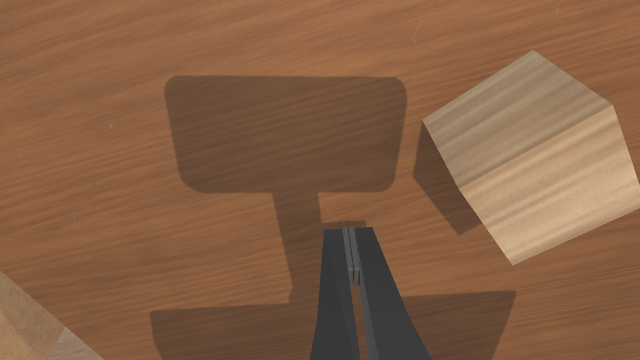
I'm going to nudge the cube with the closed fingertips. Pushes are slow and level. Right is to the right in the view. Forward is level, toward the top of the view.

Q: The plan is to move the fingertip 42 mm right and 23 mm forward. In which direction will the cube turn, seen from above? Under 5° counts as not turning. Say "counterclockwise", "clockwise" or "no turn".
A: counterclockwise
